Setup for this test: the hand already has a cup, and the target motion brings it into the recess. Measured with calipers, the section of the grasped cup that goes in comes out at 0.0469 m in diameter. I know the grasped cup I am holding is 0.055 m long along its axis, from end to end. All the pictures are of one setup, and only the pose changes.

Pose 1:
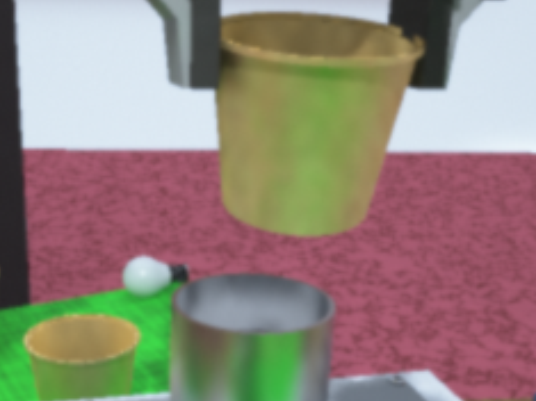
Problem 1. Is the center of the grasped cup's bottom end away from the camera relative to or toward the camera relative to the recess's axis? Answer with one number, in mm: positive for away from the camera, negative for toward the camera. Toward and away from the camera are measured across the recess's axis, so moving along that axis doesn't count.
4.1
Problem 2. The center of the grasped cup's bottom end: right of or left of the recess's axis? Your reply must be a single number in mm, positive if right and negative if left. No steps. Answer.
11.8
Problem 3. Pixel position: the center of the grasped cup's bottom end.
[294, 202]
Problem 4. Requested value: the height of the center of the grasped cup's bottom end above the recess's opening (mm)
33.4 mm

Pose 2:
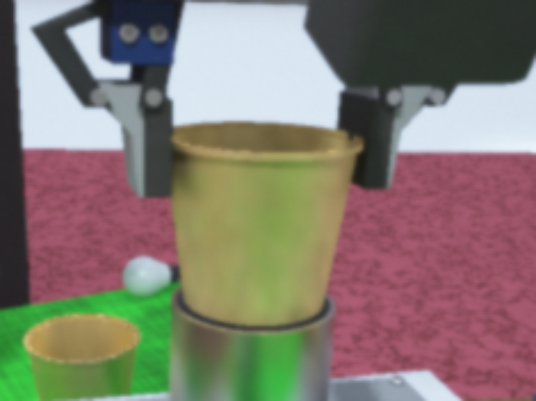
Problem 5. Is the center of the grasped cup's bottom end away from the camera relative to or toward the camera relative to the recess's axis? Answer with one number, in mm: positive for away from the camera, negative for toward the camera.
0.0
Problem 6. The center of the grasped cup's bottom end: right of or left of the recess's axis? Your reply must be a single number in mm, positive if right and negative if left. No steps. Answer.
0.0
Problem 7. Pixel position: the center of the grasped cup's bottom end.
[253, 297]
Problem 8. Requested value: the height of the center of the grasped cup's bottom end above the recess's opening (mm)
0.9 mm

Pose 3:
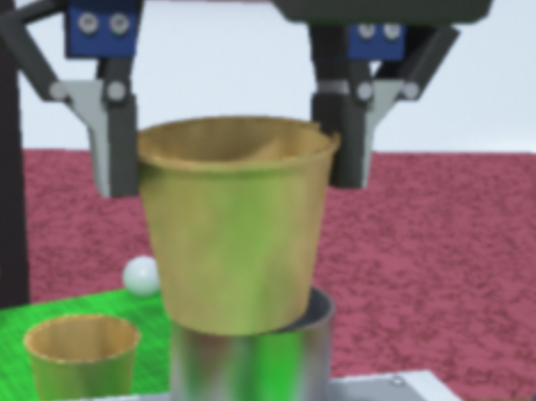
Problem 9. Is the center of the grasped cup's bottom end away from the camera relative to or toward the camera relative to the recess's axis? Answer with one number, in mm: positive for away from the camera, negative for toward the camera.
-7.0
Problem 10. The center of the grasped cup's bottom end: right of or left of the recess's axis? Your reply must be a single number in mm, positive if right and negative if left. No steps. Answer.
-5.7
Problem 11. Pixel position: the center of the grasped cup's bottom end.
[235, 300]
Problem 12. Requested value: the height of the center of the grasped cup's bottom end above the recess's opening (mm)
2.3 mm

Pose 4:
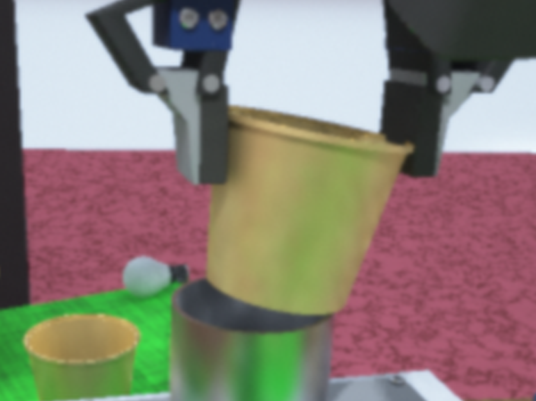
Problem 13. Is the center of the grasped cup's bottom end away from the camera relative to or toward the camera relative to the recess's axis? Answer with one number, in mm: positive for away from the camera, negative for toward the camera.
-0.9
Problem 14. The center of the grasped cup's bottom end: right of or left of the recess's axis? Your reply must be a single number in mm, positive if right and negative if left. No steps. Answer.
7.3
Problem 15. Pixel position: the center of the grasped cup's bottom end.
[275, 287]
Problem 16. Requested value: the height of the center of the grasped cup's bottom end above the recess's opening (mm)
5.5 mm

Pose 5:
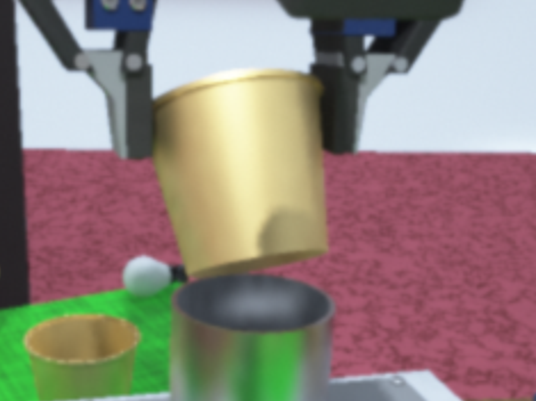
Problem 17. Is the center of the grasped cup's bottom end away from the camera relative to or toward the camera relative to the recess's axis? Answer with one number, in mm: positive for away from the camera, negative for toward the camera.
-0.6
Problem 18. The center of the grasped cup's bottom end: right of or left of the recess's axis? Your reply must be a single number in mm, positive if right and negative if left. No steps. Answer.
1.0
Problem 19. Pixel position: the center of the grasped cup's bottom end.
[257, 264]
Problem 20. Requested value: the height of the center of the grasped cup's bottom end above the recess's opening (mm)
13.1 mm

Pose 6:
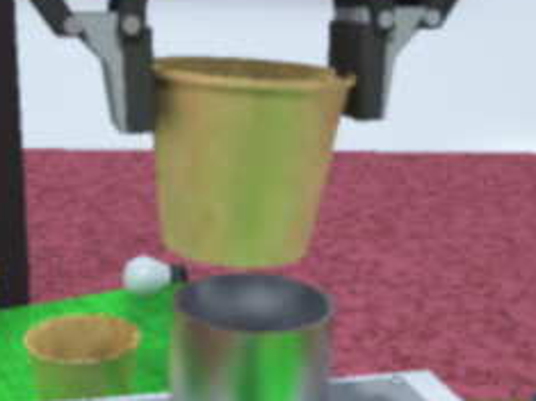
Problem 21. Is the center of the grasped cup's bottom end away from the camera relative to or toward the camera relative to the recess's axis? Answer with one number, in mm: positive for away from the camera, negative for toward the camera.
-4.7
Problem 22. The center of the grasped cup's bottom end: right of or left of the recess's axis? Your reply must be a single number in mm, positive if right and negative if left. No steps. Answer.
-6.8
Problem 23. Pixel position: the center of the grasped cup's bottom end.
[234, 241]
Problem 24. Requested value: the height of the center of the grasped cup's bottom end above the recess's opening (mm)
22.1 mm

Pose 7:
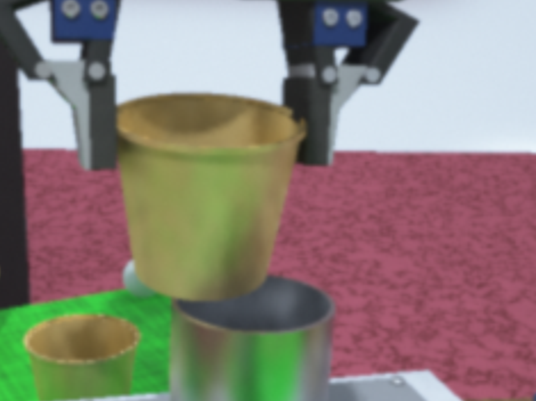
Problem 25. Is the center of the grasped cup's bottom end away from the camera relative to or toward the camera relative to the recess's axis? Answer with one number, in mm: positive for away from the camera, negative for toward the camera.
14.7
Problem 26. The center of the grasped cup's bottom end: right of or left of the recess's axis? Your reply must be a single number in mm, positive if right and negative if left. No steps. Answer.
-18.4
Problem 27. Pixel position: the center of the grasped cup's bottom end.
[200, 267]
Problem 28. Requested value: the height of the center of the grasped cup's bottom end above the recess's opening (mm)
5.9 mm
